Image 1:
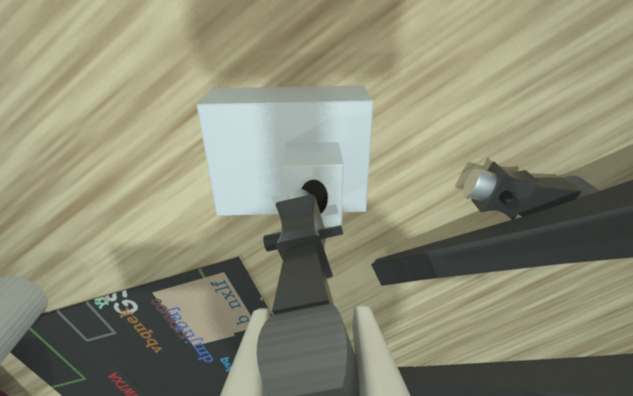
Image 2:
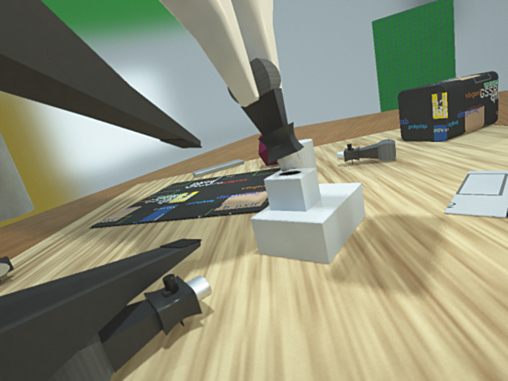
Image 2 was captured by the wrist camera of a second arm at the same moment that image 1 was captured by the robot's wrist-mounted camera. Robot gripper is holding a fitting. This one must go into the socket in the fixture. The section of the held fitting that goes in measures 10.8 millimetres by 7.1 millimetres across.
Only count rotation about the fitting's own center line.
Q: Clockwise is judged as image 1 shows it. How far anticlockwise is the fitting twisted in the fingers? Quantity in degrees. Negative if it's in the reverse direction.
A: 12
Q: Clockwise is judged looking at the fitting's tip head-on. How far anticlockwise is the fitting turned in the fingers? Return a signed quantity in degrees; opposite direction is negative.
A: -12
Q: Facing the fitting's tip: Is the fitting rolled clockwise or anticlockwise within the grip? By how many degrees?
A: clockwise, 12 degrees
